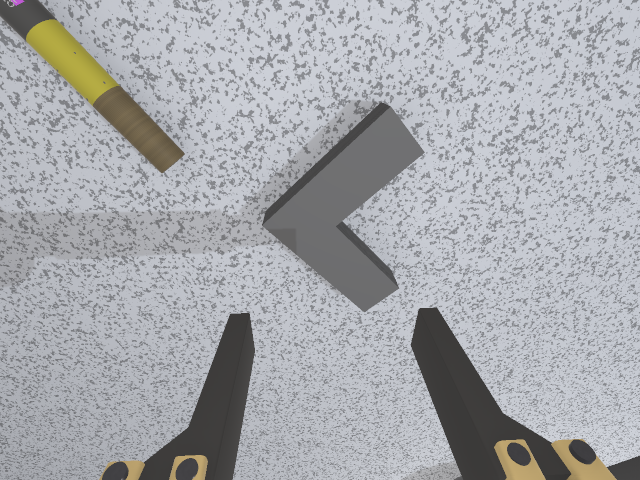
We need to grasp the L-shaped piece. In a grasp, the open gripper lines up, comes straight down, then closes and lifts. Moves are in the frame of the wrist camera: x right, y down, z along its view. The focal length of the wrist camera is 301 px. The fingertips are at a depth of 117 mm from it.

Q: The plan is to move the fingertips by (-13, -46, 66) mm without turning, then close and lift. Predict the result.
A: It's held firmly, and lifts cleanly.
